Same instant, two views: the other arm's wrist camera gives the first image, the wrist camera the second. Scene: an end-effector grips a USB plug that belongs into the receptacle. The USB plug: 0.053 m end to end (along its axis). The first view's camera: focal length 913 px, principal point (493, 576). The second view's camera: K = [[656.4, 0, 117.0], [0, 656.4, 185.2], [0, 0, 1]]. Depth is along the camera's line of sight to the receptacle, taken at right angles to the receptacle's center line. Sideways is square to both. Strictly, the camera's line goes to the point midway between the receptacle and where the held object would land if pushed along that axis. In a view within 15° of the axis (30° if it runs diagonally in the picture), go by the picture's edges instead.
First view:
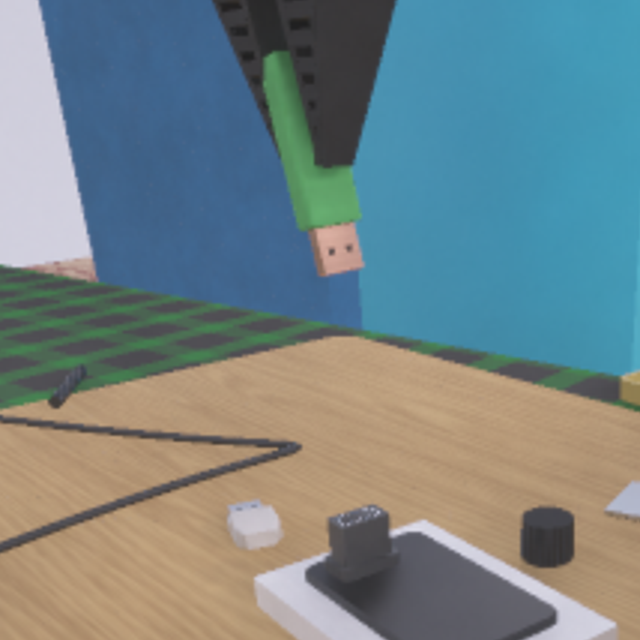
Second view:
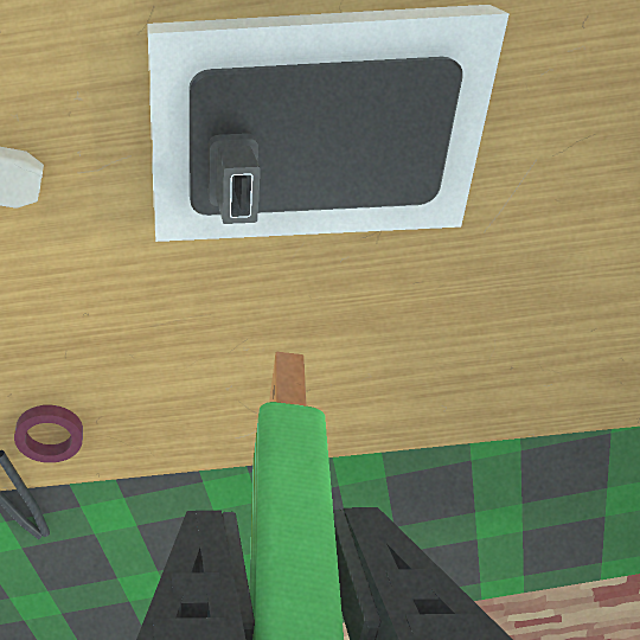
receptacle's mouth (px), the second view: (241, 196)
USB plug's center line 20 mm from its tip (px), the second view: (288, 483)
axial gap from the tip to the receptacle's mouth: 69.7 mm
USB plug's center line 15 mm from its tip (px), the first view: (328, 213)
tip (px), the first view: (341, 272)
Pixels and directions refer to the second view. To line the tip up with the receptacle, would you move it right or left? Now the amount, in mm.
right, 2.8 mm
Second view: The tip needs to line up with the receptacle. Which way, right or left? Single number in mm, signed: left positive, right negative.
-2.8
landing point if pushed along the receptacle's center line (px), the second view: (225, 183)
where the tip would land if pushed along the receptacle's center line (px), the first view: (362, 507)
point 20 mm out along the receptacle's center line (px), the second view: (255, 237)
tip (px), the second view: (286, 377)
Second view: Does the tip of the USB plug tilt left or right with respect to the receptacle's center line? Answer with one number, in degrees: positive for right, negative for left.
+12
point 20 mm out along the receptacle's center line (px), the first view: (352, 453)
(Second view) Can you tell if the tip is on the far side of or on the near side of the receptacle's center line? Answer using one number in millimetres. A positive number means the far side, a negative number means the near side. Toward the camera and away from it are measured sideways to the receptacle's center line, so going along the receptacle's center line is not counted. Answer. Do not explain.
-5.2
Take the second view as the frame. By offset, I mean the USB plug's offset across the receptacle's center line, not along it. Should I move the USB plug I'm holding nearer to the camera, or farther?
I should move it farther.
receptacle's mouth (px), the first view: (358, 515)
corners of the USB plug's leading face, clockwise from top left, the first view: (318, 276), (356, 268), (364, 267), (326, 275)
